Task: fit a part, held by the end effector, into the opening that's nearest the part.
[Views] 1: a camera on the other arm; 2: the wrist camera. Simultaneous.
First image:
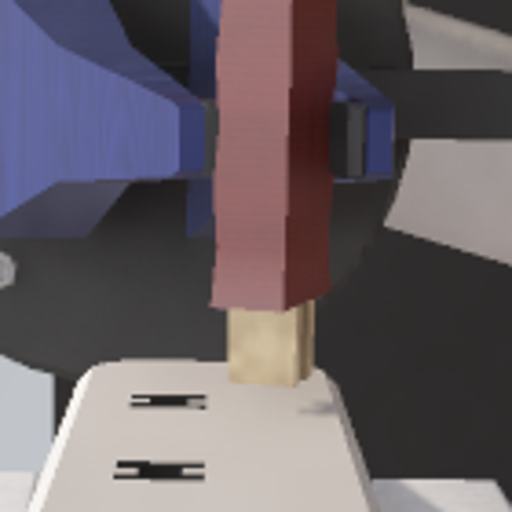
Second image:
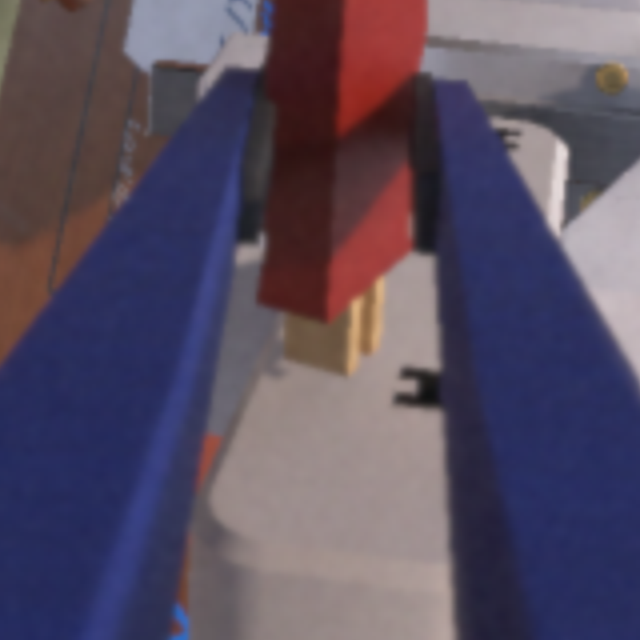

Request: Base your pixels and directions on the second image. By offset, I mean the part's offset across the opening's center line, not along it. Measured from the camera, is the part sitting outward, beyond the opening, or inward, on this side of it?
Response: Outward
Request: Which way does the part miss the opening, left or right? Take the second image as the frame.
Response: left
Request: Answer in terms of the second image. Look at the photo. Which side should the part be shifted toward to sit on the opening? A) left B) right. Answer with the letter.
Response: B
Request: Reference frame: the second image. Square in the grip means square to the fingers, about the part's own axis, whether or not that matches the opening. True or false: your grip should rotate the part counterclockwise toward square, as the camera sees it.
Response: True
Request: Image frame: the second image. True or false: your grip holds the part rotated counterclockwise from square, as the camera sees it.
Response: False
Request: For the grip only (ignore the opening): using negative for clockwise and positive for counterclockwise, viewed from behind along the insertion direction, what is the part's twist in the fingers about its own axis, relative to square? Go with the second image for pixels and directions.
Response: -26°
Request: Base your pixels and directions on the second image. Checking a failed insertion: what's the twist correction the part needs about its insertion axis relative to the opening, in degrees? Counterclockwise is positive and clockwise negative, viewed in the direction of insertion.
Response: 18°
